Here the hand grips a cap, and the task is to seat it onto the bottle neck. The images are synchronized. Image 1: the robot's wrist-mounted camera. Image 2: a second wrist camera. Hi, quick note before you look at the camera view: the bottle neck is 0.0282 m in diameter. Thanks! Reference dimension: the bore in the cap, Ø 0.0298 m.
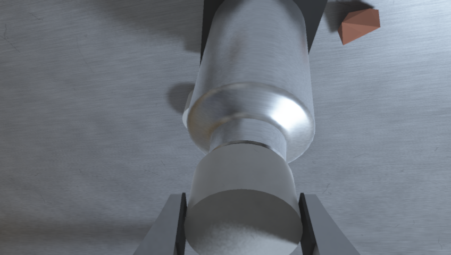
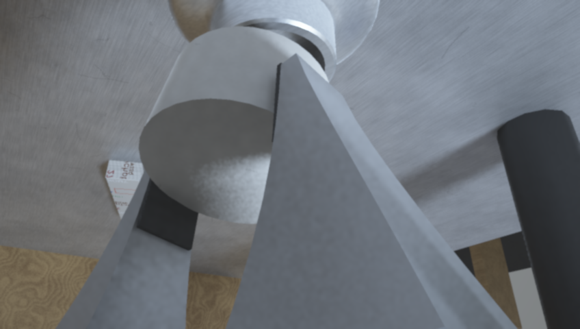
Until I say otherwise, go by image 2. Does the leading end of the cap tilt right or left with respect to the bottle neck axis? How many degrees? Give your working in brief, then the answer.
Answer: Leading end at (252, 97)
10 mm back along its center line: (243, 132)
If it were straight, that would be at (250, 139)
The difference has a component of 7.1 px left
At about 5.28 px/mm, that's 7.1 / 5.28 = 1.3 mm
Its back end leans asin(1.3 / 10) = 7° that way, so its leading end points right
So: 7° right
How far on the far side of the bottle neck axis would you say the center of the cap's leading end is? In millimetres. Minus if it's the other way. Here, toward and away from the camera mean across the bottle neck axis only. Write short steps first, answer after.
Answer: Image 2: leading end at (252, 97), bottle neck at (273, 68)
Image 1: leading end at (242, 183), bottle neck at (246, 167)
Let g be the gap along the axis, d the offset away from image 2's camera, and s the offset to the right in image 2
s ≈ -4.3 mm
In image 2 it looks 5.9 mm out along the axis: 0.76 g + 0.65 d + 0.02 s = 5.9
In image 1 it looks -0.7 mm across the axis (right is positive): -0.73 d + 0.69 s = -0.7
Solving: g = 10.5 mm, d = -3.1 mm
So: -3.1
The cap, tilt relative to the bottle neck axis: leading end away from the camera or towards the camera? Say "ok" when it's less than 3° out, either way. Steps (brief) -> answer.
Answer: Leading end at (252, 97)
10 mm back along its center line: (243, 132)
If it were straight, that would be at (250, 139)
The difference has a component of 6.0 px towards the camera
At about 2.77 px/mm, that's 6.0 / 2.77 = 2.2 mm
Its back end leans asin(2.2 / 10) = 13° that way, so its leading end points away from the camera
So: Away
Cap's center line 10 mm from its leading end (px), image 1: (242, 206)
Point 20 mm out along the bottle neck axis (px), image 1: (241, 218)
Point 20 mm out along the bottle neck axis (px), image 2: (271, 146)
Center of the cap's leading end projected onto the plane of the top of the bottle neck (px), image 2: (253, 58)
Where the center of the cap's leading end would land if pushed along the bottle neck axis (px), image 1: (245, 158)
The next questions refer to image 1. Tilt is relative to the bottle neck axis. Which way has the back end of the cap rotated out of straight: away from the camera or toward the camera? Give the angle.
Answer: Toward the camera, 14°
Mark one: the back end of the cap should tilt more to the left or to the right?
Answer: left
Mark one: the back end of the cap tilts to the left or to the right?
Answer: right
